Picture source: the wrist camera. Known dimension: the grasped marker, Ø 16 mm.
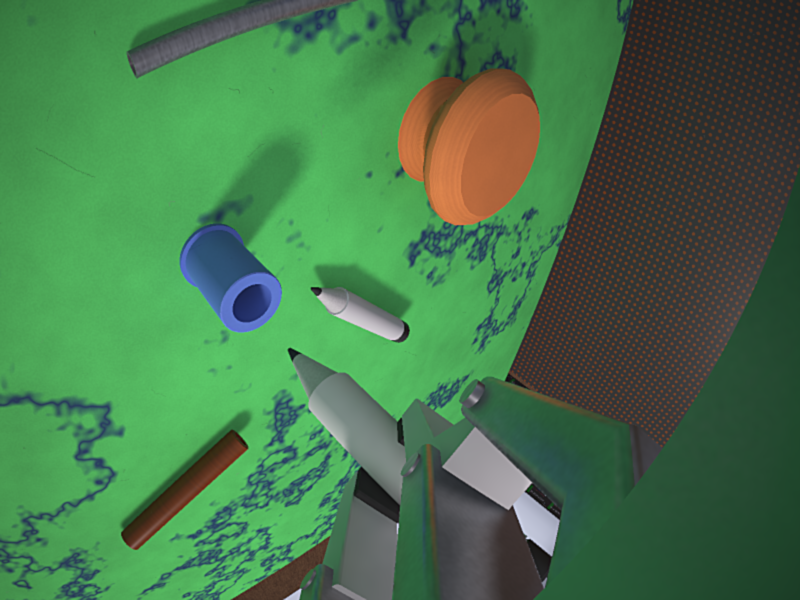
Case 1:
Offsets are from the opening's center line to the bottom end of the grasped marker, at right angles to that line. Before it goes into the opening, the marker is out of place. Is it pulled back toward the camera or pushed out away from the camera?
Pushed out
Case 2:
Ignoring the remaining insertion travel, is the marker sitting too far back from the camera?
Yes.
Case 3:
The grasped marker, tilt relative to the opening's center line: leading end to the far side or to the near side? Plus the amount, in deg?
0°
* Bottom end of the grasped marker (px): (289, 349)
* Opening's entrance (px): (252, 303)
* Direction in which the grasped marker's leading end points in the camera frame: [-0.68, -0.52, 0.51]
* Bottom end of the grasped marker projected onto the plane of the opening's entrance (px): (252, 308)
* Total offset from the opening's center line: 2.1 mm
